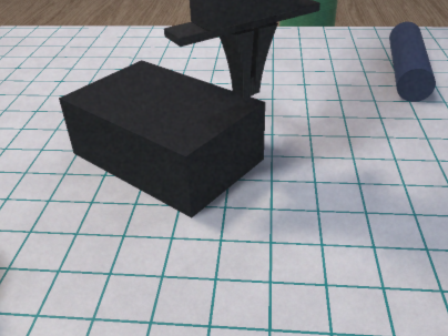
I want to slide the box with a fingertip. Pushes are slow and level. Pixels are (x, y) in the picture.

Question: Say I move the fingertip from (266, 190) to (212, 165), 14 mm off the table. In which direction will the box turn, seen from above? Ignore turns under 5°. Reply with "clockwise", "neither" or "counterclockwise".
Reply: neither
